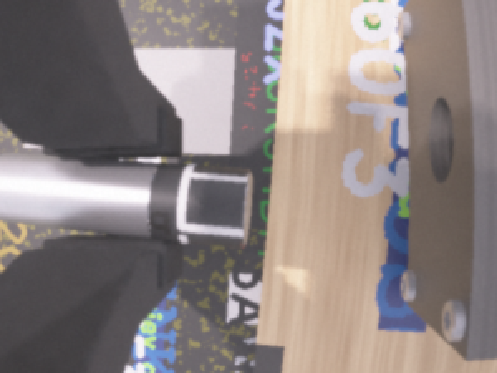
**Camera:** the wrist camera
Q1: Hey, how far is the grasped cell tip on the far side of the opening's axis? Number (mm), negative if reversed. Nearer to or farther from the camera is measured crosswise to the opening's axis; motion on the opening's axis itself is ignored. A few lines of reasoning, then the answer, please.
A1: Tip at (248, 209), opening at (440, 140)
Gap along the axis ≈ 36.3 mm
Pushed straight in, it lands at (445, 209)
Its miss has a component of 5.5 px towards the camera
Scale that way ≈ 1.55 px/mm
Offset = 5.5 / 1.55 = 3.5 mm
Answer: -3.5

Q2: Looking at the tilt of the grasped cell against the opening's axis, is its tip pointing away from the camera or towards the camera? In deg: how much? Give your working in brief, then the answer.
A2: If it were straight, the grasped cell would be seen about 95° from end-on
It's seen about 95° from end-on
Its back end leans 95 - 95 = 0°
Answer: 0°

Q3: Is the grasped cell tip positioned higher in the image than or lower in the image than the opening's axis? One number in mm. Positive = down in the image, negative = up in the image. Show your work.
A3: Tip at (248, 209), opening at (440, 140)
Gap along the axis ≈ 36.3 mm
Pushed straight in, it lands at (445, 209)
Its miss has a component of 68.8 px down in the image
Scale that way ≈ 5.42 px/mm
Offset = 68.8 / 5.42 = 12.7 mm
Answer: 12.7

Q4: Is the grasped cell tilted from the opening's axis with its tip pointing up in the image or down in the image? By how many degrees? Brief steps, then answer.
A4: Tip at (248, 209)
30 mm back along its center line: (92, 195)
If it were straight, that would be at (91, 208)
The difference has a component of 13.4 px up in the image
At about 5.22 px/mm, that's 13.4 / 5.22 = 2.6 mm
Its back end leans asin(2.6 / 30) = 5° that way, so its tip points down in the image
Answer: Down, 5°
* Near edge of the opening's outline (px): (453, 137)
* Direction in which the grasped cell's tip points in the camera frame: [0.99, 0.09, -0.13]
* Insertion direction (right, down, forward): [0.99, 0.00, -0.13]
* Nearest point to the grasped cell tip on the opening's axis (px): (249, 139)
